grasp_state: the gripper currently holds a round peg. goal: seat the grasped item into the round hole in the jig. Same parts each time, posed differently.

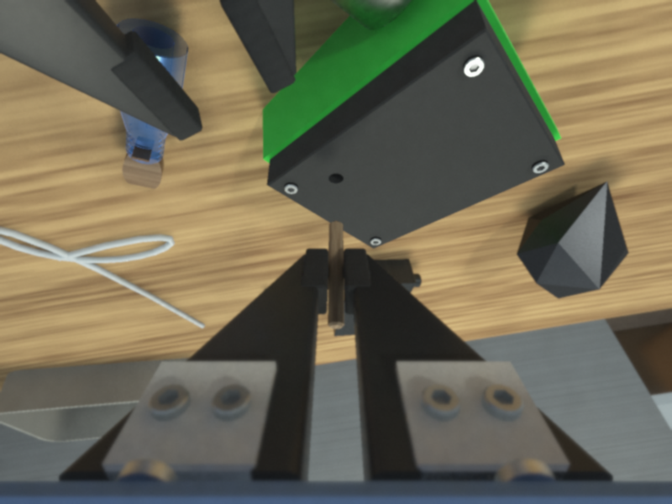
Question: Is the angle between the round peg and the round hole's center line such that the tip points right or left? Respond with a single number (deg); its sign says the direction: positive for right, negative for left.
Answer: 0
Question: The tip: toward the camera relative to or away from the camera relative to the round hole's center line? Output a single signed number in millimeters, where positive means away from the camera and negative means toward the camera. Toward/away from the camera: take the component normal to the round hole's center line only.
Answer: 0.0
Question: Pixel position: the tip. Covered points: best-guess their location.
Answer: [335, 223]
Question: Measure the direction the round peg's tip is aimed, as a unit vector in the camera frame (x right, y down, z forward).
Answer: [0.00, -0.87, 0.50]
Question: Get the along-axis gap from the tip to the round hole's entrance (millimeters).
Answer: 16.7 mm

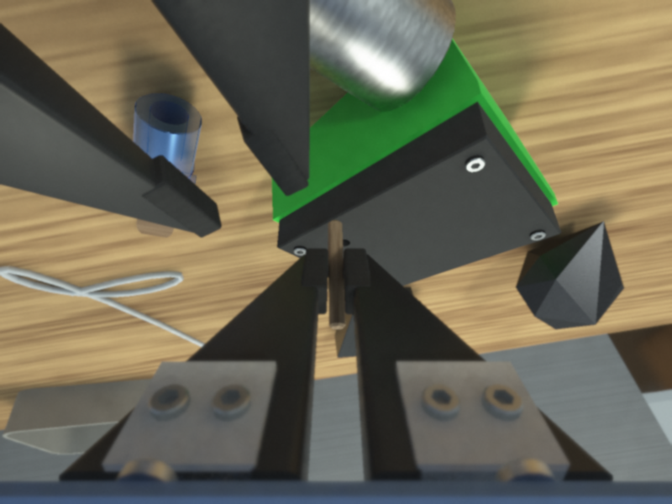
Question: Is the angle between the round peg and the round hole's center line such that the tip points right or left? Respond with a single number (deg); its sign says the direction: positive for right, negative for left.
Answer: -1
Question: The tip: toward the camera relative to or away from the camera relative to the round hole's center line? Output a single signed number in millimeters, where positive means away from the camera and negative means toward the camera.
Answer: -15.2
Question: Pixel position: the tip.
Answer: [334, 222]
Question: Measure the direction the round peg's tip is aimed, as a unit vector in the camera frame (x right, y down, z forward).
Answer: [-0.02, -0.88, 0.47]
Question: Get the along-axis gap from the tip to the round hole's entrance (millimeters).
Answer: 2.3 mm

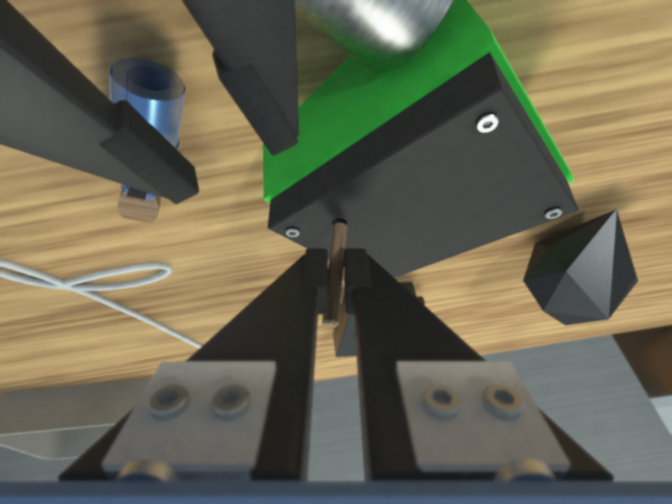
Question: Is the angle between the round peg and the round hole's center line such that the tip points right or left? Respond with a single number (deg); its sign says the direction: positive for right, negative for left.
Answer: 5
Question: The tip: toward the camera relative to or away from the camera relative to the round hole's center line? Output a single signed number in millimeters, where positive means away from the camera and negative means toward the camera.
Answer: -2.1
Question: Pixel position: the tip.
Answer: [340, 225]
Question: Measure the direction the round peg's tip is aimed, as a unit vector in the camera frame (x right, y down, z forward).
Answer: [0.09, -0.83, 0.55]
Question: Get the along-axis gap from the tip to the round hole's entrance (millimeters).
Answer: 2.4 mm

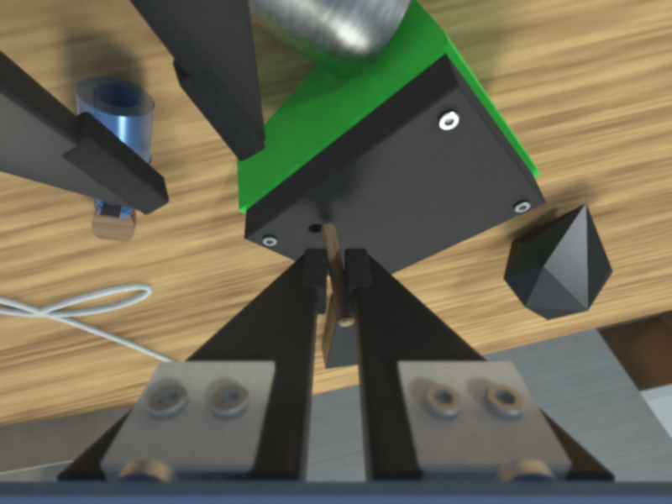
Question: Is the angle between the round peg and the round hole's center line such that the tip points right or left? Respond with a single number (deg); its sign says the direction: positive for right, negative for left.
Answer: -5
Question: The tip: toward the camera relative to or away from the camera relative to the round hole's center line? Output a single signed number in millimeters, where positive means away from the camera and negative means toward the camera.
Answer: -3.2
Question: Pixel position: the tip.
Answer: [327, 226]
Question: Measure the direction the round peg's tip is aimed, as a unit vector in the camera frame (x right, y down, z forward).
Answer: [-0.16, -0.81, 0.57]
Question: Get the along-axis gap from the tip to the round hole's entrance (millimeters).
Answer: 2.1 mm

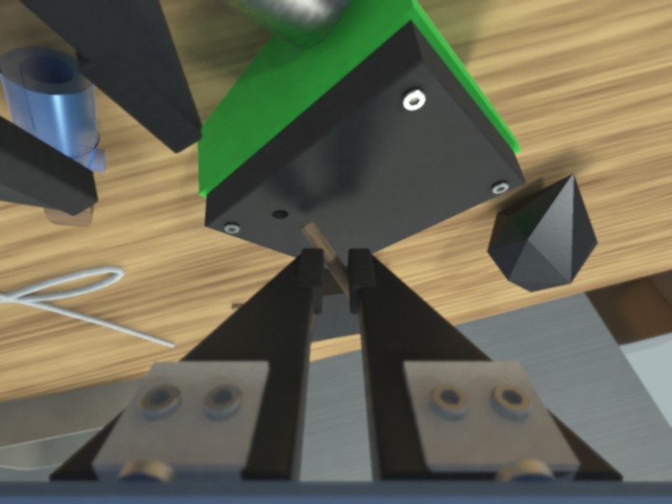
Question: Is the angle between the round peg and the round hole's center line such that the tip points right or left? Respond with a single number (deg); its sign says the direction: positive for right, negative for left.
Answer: -30
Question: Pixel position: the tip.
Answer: [306, 224]
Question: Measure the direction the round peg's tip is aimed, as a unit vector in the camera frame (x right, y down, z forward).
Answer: [-0.57, -0.81, 0.18]
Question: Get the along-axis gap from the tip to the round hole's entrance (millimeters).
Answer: 3.7 mm

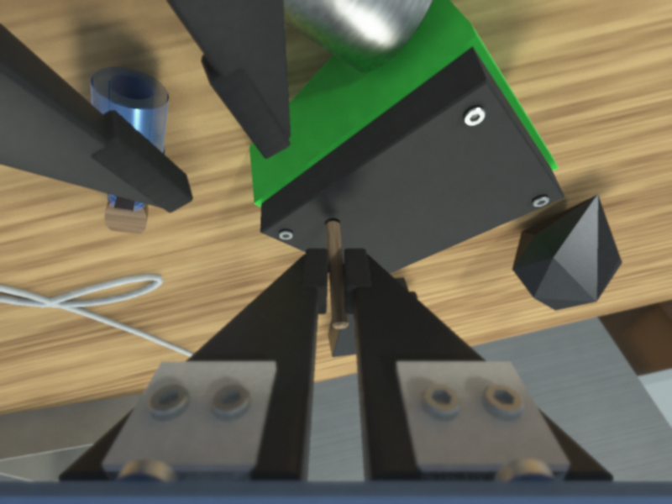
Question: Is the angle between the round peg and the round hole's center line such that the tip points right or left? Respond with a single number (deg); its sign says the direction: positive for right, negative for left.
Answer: 0
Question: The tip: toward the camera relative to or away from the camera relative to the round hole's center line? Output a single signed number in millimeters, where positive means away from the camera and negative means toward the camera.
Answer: -3.2
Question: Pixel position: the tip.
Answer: [332, 223]
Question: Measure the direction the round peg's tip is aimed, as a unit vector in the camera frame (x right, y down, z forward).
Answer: [-0.07, -0.87, 0.49]
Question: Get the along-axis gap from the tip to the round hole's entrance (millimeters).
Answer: 2.6 mm

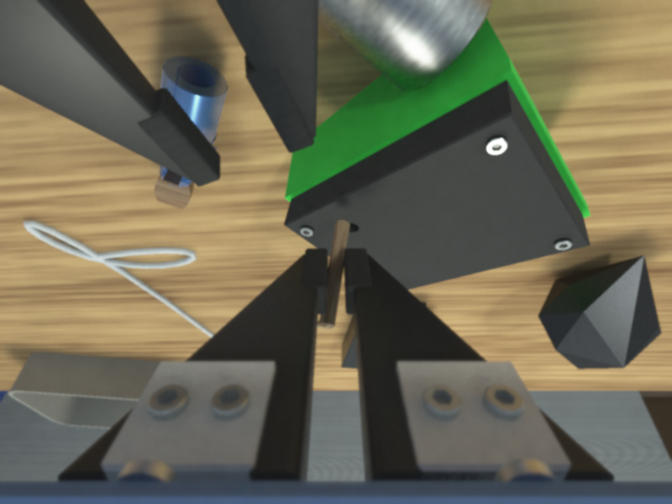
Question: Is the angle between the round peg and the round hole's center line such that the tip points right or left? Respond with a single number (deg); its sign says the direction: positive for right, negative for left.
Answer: -1
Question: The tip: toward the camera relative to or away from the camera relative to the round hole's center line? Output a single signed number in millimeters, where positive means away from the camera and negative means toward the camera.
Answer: -8.4
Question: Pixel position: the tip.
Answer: [343, 222]
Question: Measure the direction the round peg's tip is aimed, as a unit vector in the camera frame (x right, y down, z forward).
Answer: [0.15, -0.90, 0.42]
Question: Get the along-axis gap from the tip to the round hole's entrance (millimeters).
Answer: 4.7 mm

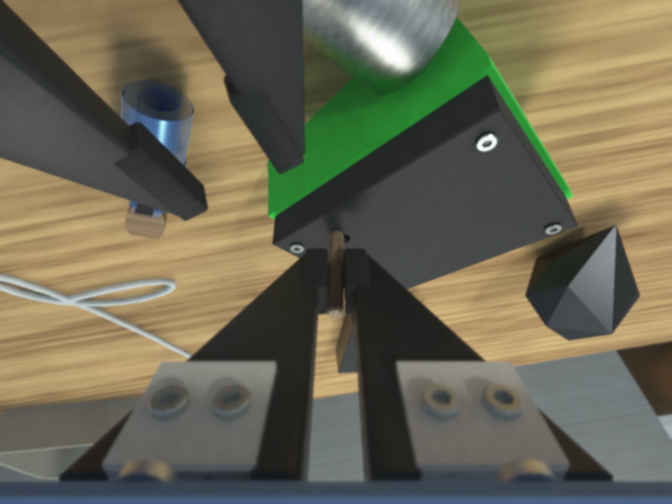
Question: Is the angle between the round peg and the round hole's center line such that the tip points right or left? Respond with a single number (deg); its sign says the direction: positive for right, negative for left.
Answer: 1
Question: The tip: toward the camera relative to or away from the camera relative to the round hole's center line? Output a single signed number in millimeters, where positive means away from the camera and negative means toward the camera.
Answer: -2.5
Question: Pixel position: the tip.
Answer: [336, 235]
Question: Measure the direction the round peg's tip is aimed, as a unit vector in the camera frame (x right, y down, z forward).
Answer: [0.02, -0.63, 0.77]
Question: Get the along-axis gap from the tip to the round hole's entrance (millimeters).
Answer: 0.6 mm
